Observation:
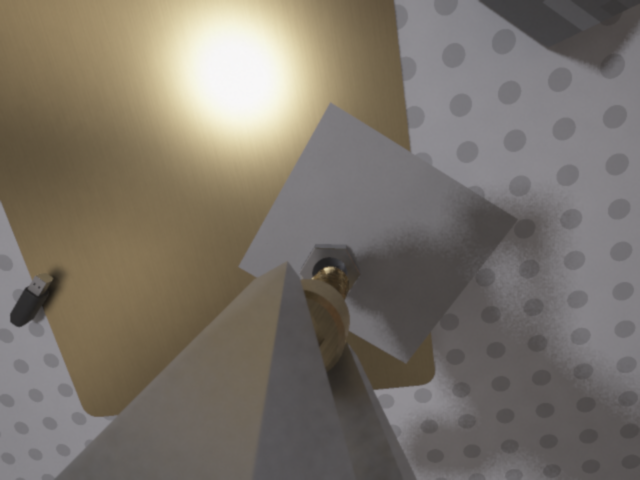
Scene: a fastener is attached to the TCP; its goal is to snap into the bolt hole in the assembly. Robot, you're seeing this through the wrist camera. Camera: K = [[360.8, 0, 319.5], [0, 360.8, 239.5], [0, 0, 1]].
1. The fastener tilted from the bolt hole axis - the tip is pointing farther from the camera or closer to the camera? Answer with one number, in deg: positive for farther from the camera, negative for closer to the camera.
9
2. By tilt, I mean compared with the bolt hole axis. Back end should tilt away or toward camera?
away
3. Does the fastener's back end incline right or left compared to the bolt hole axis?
Left
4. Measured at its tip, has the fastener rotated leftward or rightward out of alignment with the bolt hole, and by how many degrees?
Rightward, 6°
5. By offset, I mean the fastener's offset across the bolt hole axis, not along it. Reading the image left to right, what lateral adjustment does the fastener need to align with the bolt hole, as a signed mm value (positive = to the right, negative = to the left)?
-1.6 mm
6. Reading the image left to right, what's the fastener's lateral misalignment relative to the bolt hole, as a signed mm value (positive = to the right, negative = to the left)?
+1.6 mm
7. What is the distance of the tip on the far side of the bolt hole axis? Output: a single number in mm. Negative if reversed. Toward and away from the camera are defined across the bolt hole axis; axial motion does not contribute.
0.7
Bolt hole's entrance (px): (329, 274)
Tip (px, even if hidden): (331, 284)
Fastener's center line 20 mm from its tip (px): (324, 295)
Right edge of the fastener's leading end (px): (348, 287)
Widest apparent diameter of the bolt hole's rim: 36 px
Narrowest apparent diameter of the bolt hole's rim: 33 px
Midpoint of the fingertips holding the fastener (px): (308, 317)
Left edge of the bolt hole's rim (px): (312, 271)
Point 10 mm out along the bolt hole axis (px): (328, 282)
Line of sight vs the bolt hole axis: 21 degrees
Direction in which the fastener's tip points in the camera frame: [0.17, -0.09, 0.98]
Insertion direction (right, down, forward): [0.08, -0.26, 0.96]
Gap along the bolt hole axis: 10.3 mm
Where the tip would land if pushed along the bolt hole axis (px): (332, 275)
